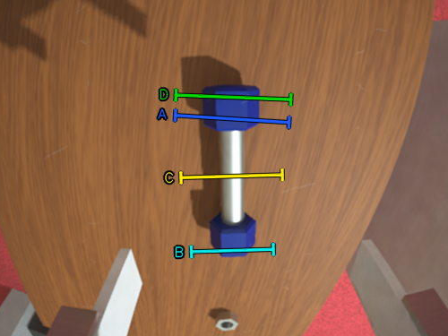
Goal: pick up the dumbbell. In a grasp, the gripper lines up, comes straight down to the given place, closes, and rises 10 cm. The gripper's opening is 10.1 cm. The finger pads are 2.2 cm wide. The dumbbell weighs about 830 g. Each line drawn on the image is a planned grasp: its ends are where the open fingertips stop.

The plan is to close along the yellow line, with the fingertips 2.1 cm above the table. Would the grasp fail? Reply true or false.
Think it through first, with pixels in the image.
Open fingertips: (180, 177) and (282, 174)
Way in: clear.
The fingers overlap it by 1.3 cm from their tips.
Width at the pads: 2.3 cm
Once gripped, the pads press on it head-on.
Weight: about 830 g
Center of mass: (232, 176), 0.1 cm horizontally from the middle of where it's gripped
The pads can hold that.
Answer: false
